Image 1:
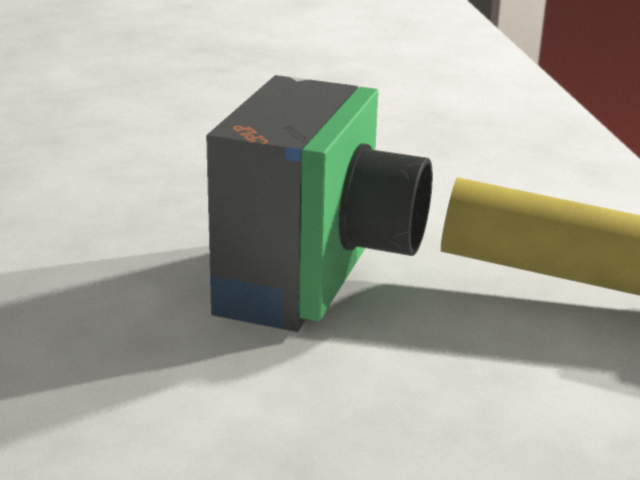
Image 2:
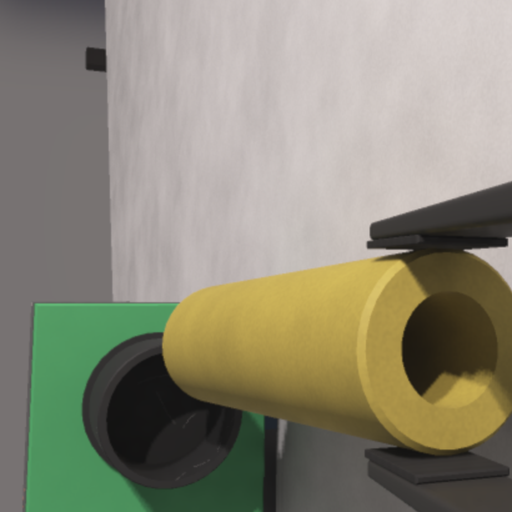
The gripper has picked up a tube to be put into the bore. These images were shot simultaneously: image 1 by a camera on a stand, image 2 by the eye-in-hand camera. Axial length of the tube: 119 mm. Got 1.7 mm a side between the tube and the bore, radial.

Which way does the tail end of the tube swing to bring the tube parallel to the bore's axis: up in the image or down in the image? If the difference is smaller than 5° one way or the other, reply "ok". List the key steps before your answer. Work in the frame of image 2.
Tip at (220, 343)
50 mm back along its center line: (286, 345)
If it were straight, that would be at (270, 355)
The difference has a component of 9.7 px up in the image
At about 4.28 px/mm, that's 9.7 / 4.28 = 2.3 mm
Its tail end leans asin(2.3 / 50) = 3° that way, so its tip points down in the image
Answer: ok

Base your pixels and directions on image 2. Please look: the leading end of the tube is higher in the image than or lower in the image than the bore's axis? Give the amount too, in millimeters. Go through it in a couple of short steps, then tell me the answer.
Tip at (220, 343), bore at (172, 415)
Gap along the axis ≈ 8.3 mm
Pushed straight in, it lands at (213, 342)
Its miss has a component of 71.9 px up in the image
Scale that way ≈ 3.42 px/mm
Offset = 71.9 / 3.42 = 21.0 mm
Answer: higher, 21.0 mm

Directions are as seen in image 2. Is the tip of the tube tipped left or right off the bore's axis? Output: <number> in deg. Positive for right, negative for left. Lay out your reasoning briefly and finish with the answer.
Tip at (220, 343)
50 mm back along its center line: (286, 345)
If it were straight, that would be at (270, 355)
The difference has a component of 16.5 px right
At about 4.07 px/mm, that's 16.5 / 4.07 = 4.1 mm
Its tail end leans asin(4.1 / 50) = 5° that way, so its tip points left
Answer: -5
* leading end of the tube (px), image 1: (449, 214)
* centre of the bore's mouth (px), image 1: (421, 207)
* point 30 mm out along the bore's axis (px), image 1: (492, 218)
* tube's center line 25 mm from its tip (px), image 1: (505, 226)
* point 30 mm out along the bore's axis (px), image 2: (193, 431)
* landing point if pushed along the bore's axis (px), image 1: (430, 211)

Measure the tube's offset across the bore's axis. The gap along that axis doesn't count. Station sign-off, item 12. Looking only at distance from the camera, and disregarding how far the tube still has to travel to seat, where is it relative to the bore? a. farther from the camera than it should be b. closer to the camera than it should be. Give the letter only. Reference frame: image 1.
a

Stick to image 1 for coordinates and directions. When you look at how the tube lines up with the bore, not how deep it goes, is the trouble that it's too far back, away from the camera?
Yes
